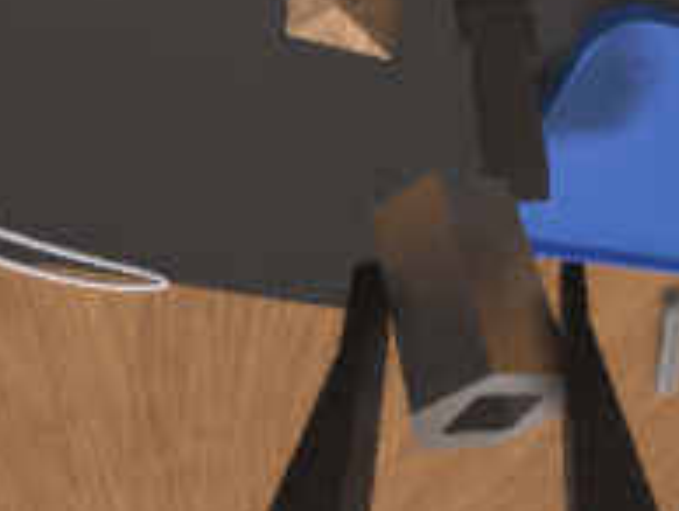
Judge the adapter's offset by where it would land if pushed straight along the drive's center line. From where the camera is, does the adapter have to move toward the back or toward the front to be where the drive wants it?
back
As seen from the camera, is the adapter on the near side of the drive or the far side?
near
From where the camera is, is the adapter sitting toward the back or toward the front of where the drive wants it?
front
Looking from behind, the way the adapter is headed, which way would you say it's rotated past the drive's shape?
Clockwise.
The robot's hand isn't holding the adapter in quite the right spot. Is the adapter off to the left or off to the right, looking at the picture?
It's off to the left.
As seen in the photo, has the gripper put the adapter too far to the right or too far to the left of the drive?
It has put it too far to the left.
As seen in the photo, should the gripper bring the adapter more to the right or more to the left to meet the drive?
It should bring it more to the right.
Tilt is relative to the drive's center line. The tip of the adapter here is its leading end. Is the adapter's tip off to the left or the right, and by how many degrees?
The left, 9°
